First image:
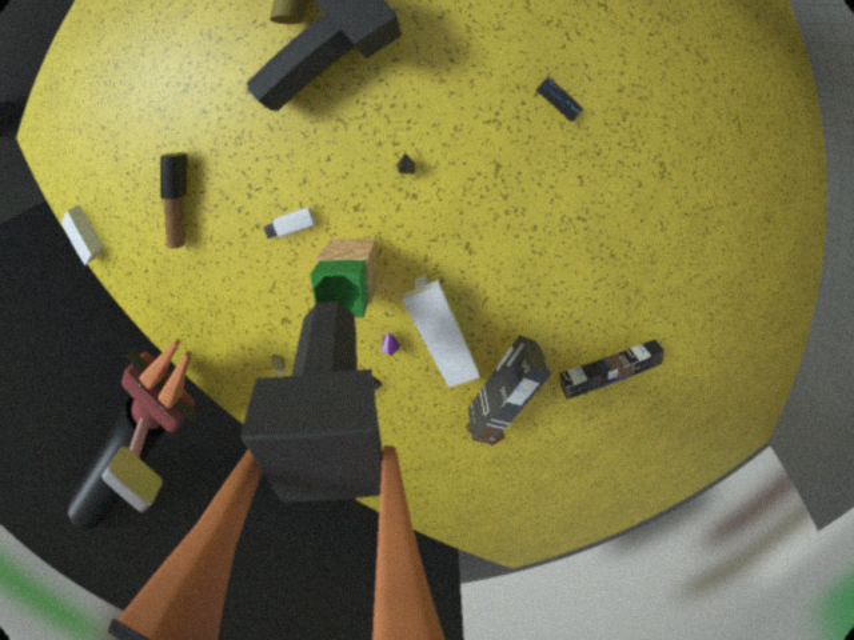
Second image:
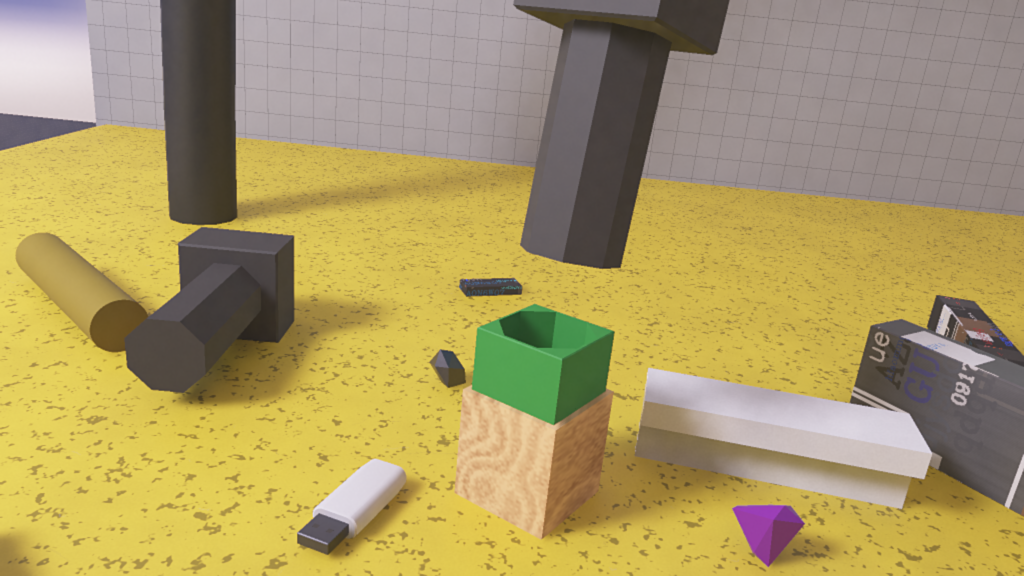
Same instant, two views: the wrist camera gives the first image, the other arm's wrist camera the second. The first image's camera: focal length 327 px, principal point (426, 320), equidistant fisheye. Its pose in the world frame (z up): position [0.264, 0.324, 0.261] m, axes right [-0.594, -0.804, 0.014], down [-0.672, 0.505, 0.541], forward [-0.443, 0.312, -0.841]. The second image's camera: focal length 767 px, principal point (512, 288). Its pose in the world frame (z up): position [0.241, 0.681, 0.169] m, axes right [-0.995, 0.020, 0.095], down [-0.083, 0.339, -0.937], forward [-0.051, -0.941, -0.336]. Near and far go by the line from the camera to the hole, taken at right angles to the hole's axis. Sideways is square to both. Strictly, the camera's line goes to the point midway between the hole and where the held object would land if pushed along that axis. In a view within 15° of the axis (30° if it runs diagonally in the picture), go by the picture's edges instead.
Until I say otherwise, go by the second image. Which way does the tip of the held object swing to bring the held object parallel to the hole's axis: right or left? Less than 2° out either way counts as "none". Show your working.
Tip at (569, 256)
50 mm back along its center line: (601, 106)
If it were straight, that would be at (588, 104)
The difference has a component of 13.4 px right
At about 3.15 px/mm, that's 13.4 / 3.15 = 4.3 mm
Its tail end leans asin(4.3 / 50) = 5° that way, so its tip points left
=> right

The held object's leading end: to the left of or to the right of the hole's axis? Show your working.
Tip at (569, 256), hole at (547, 328)
Gap along the axis ≈ 27.6 mm
Pushed straight in, it lands at (560, 332)
Its miss has a component of 13.3 px right
Scale that way ≈ 2.88 px/mm
Offset = 13.3 / 2.88 = 4.6 mm
=> right

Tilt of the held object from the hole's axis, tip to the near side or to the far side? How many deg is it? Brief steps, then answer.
If it were straight, the held object would be seen about 73° from end-on
It's seen about 82° from end-on
Its tail end leans 82 - 73 = 9° to the far side, so its tip points to the near side
=> 9° to the near side

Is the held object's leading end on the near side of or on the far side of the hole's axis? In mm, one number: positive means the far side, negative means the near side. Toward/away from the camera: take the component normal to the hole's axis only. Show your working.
The second image: tip at (569, 256), hole at (547, 328)
The first image: tip at (330, 324), hole at (337, 296)
Let g be the gap along the axis, d the offset away from the second image's camera, and s the offset to the right in the second image
s ≈ 4.6 mm
In the second image it looks 24.9 mm out along the axis: 0.92 g + 0.38 d = 24.9
In the first image it looks 17.8 mm out along the axis: 0.53 g - 0.73 d + 0.44 s = 17.8
Solving: g = 27.7 mm, d = -1.5 mm
=> -1.5

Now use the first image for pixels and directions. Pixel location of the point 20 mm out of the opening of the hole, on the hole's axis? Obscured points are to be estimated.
(330, 312)

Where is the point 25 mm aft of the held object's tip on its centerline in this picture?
(327, 348)

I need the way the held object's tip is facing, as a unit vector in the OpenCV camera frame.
[-0.19, -0.53, 0.83]

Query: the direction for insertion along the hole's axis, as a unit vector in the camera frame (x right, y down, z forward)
[-0.01, -0.54, 0.84]

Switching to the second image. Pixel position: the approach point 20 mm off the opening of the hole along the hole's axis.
(553, 274)

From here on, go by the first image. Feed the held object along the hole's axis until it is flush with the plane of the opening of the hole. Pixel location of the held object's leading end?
(339, 302)
